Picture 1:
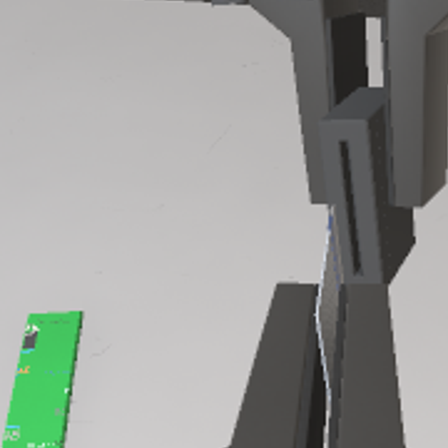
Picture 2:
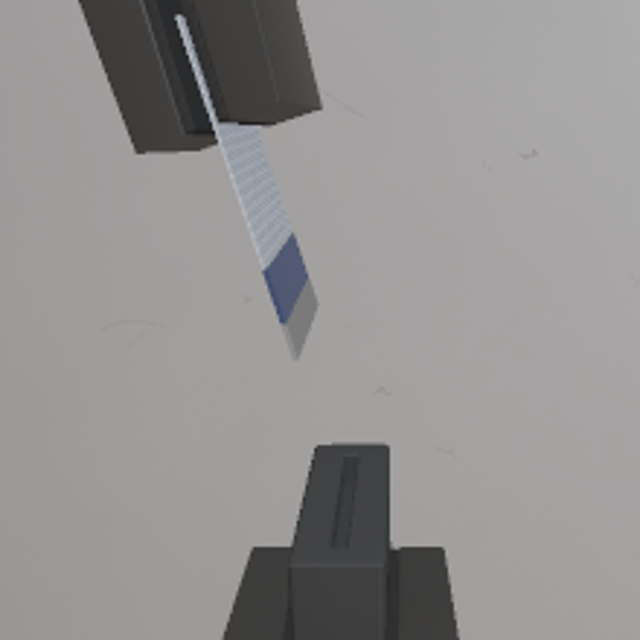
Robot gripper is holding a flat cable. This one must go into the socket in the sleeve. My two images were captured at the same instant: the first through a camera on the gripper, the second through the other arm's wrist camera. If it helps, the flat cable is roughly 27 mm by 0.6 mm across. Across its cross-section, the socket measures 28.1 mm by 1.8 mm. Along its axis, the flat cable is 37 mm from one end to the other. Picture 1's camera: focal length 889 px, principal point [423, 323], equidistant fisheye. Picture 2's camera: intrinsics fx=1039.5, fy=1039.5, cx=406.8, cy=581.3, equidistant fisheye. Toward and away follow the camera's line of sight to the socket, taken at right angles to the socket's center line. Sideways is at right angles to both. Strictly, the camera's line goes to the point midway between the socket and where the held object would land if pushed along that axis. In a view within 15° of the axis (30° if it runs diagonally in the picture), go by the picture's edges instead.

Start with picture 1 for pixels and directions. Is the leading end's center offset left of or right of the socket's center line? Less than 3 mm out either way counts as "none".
right
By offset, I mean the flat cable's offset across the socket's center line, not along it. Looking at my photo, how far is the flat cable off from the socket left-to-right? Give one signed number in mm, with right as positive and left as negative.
+6.0 mm
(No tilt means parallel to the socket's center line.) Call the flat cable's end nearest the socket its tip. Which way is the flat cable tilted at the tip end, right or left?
Left
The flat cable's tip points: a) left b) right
a
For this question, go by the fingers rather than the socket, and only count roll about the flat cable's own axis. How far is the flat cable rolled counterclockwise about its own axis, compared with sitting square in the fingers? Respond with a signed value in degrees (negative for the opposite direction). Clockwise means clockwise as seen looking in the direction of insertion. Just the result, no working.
5.9
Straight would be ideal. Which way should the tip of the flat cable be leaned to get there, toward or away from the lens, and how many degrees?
Toward the lens, 10.9°
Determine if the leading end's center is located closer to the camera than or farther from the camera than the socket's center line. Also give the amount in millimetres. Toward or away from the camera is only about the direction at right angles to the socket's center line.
farther, 0.7 mm
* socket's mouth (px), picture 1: [351, 211]
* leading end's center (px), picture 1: [341, 277]
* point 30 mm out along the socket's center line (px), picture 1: [292, 282]
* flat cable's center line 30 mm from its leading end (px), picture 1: [332, 370]
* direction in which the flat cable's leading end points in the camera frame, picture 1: [-0.04, -0.50, 0.87]
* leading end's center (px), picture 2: [307, 330]
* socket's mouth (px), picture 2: [344, 495]
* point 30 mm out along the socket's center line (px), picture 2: [339, 240]
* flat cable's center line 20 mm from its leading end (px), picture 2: [251, 166]
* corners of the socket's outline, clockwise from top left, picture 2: [344, 453], [357, 453], [346, 546], [329, 546]
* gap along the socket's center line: 18.9 mm
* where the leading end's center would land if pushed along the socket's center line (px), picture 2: [312, 481]
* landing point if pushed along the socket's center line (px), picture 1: [374, 232]
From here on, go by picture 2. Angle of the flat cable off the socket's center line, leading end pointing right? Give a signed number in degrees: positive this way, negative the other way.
16.7
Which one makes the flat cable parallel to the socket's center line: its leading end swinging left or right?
left
